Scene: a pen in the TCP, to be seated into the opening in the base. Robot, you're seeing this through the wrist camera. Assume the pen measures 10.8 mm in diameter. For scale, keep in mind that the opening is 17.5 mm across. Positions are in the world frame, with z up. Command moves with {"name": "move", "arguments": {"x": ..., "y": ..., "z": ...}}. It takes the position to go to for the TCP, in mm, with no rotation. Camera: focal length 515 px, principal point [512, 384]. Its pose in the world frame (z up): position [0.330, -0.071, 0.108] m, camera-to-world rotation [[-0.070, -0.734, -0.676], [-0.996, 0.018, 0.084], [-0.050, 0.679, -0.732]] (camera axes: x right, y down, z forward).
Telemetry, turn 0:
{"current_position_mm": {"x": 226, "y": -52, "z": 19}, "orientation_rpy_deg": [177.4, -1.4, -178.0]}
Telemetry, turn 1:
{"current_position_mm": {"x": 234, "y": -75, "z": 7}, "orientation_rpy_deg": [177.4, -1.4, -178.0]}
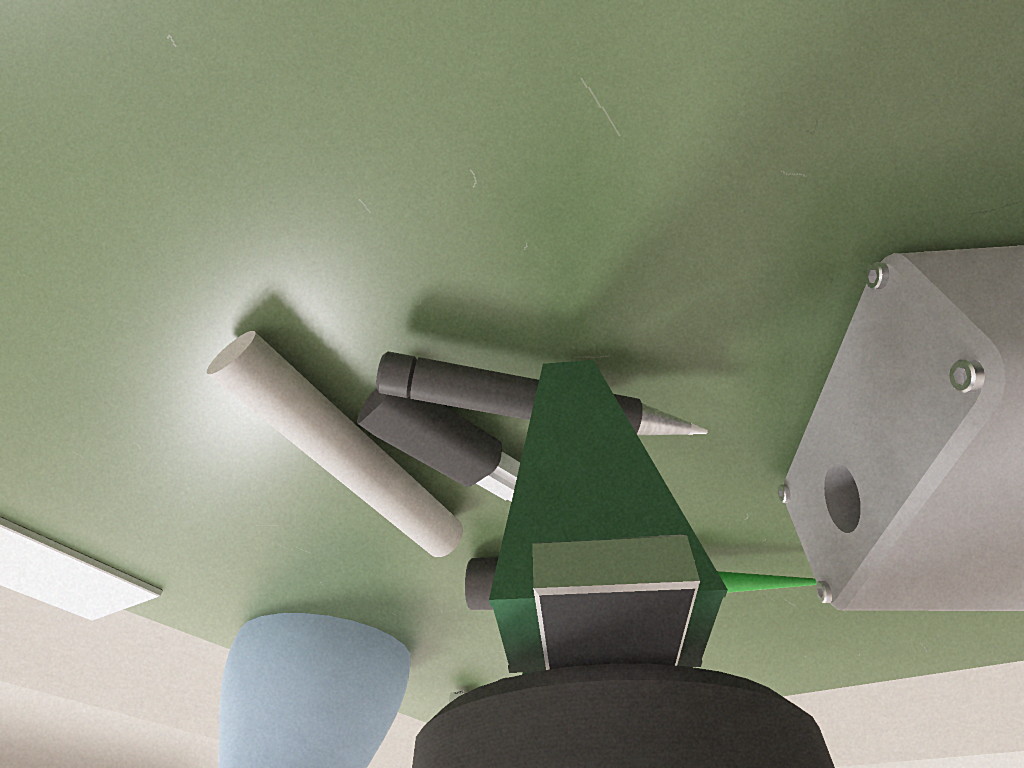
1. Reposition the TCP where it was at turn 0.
{"name": "move", "arguments": {"x": 226, "y": -52, "z": 19}}
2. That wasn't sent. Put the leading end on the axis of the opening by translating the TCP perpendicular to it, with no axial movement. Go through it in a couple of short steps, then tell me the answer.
Now at {"x": 234, "y": -75, "z": 7}
Move by {"x": -11, "y": 0, "z": 14}
x: 234 - 11 = 223
y: -75 + 0 = -75
z: 7 + 14 = 21
Answer: {"name": "move", "arguments": {"x": 223, "y": -75, "z": 21}}
